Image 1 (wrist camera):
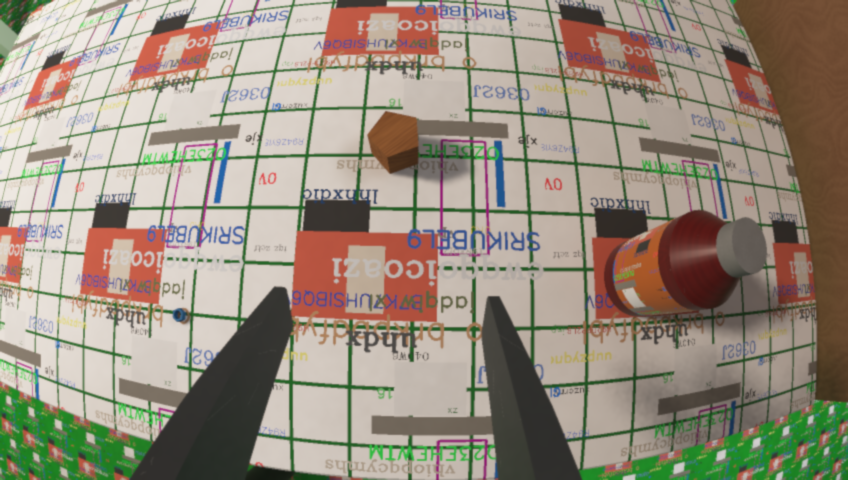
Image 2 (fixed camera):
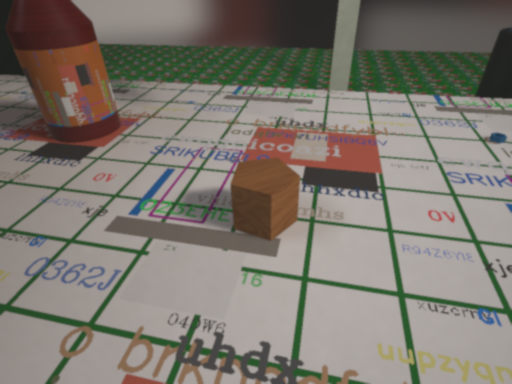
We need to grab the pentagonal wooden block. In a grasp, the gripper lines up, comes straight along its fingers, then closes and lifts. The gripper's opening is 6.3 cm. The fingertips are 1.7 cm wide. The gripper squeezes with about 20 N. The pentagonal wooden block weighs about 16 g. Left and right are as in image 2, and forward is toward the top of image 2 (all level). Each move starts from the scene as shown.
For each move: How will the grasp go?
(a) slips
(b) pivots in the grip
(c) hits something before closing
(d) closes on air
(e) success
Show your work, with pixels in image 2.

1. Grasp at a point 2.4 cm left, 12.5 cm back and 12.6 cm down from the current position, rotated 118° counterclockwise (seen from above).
Open fingertips: (244, 161) and (273, 227)
Their height above the table: 2.2 cm
Way in: clear.
The fingers overlap it by 1.6 cm from their tips.
Width at the pads: 3.5 cm
Once gripped, the pads press on it head-on.
Weight: about 16 g
Center of mass: (263, 197)
The pads can hold that.
Answer: e

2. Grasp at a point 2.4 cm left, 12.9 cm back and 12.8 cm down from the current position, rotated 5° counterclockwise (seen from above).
Open fingertips: (199, 193) and (315, 202)
Their height above the table: 1.9 cm
Way in: clear.
The fingers overlap it by 2.2 cm from their tips.
Width at the pads: 3.5 cm
Once gripped, the pads press on it head-on.
Weight: about 16 g
Center of mass: (263, 197)
The pads can hold that.
Answer: e

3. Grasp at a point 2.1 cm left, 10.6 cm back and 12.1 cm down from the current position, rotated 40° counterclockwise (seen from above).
Open fingertips: (209, 176) and (306, 150)
Their height above the table: 2.7 cm
Way in: clear.
The fingers overlap it by 0.4 cm from their tips.
They meet a corner or a slope.
That's too steep for friction to hold.
Answer: a

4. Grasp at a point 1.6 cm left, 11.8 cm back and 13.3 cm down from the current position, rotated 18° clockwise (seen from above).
Open fingertips: (226, 177) and (323, 209)
Their height above the table: 1.5 cm
Way in: clear.
The fingers overlap it by 2.0 cm from their tips.
Width at the pads: 3.6 cm
Once gripped, the pads press on it head-on.
Weight: about 16 g
Center of mass: (263, 197)
The pads can hold that.
Answer: e

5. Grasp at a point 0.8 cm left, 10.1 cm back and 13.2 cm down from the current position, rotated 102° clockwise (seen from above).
Open fingertips: (261, 202) and (300, 151)
Their height above the table: 1.6 cm
Way in: a finger hits the pentagonal wooden block at (284, 186).
Answer: c

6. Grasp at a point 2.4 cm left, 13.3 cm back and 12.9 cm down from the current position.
Open fingertips: (201, 196) and (318, 211)
Their height above the table: 1.9 cm
Way in: clear.
The fingers overlap it by 2.3 cm from their tips.
Width at the pads: 3.5 cm
Once gripped, the pads press on it head-on.
Weight: about 16 g
Center of mass: (263, 197)
The pads can hold that.
Answer: e

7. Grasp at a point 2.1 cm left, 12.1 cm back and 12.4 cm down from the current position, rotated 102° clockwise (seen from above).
Open fingertips: (234, 216) and (283, 157)
Their height above the table: 2.3 cm
Way in: clear.
The fingers overlap it by 1.7 cm from their tips.
Width at the pads: 3.4 cm
Once gripped, the pads press on it head-on.
Weight: about 16 g
Center of mass: (263, 197)
The pads can hold that.
Answer: e

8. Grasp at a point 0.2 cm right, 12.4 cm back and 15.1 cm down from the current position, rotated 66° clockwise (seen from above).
Open fingertips: (287, 192) and (319, 262)
Their height above the table: -0.3 cm
Way in: a finger hits the table at (304, 183).
Answer: c
